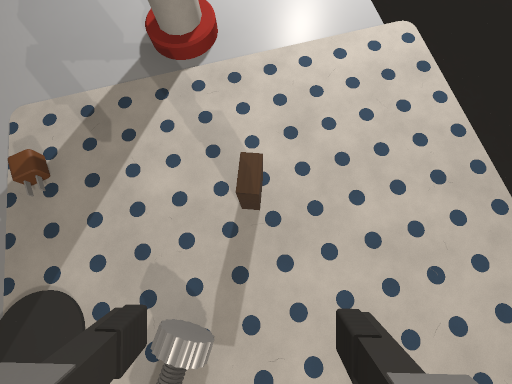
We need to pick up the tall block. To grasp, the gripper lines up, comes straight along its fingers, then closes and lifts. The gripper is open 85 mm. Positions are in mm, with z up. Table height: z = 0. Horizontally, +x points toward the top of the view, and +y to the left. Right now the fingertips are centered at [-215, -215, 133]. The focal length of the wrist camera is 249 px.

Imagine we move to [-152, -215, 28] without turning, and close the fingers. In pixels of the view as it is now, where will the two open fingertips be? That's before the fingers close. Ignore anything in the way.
[205, 224] and [296, 224]

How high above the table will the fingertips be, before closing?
28 mm

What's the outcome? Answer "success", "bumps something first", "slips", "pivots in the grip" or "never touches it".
never touches it

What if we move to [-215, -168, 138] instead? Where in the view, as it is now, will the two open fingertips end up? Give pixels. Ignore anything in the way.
[36, 327] and [228, 332]

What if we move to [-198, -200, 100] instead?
[150, 282] and [291, 284]
